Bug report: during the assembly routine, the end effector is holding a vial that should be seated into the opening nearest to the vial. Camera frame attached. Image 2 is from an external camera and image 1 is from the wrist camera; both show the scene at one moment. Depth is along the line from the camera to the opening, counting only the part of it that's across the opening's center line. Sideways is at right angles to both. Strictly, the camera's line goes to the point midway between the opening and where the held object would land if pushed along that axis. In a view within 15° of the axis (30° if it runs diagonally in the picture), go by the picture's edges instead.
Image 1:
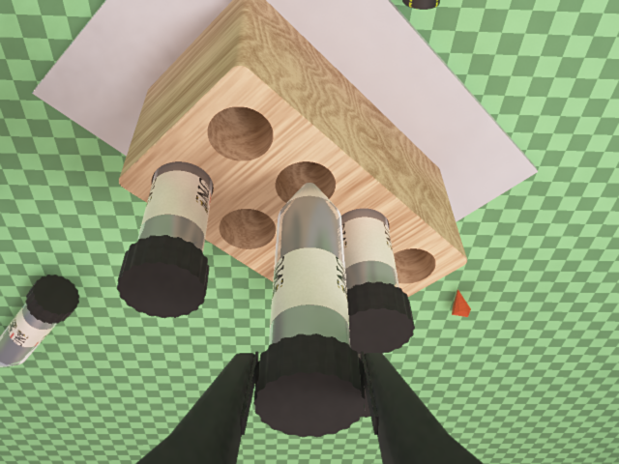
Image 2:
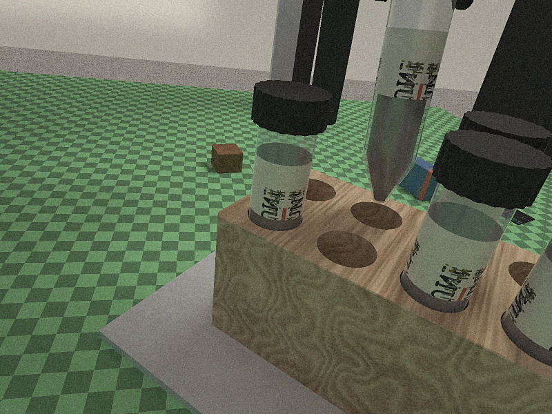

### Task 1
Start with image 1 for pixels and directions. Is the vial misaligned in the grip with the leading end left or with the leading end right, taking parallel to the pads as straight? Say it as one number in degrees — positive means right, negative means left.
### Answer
0
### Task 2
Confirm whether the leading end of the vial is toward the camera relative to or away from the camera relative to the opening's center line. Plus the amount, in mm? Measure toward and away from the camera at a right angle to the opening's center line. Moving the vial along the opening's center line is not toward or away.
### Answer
toward, 3.8 mm
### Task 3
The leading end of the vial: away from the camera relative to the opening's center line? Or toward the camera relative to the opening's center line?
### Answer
toward
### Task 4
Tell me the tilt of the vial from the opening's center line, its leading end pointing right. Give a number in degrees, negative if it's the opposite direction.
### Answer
+1
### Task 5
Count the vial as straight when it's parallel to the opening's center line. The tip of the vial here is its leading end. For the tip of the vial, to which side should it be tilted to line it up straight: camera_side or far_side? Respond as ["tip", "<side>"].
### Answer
["tip", "camera_side"]
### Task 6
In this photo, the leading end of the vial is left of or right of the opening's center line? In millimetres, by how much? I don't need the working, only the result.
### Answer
right, 1.8 mm
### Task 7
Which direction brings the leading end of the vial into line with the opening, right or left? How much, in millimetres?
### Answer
left, 1.8 mm
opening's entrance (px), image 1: (305, 185)
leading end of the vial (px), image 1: (309, 188)
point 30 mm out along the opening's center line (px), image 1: (307, 231)
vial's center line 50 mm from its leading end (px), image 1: (309, 263)
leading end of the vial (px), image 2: (379, 200)
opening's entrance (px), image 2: (376, 214)
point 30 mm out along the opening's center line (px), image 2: (391, 164)
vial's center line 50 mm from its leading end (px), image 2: (399, 107)
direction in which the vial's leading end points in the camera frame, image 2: [-0.08, 0.90, 0.44]
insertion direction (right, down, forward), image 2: [-0.13, 0.85, 0.51]
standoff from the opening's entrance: 6.7 mm
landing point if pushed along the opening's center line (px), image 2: (376, 211)
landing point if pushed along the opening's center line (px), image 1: (309, 179)
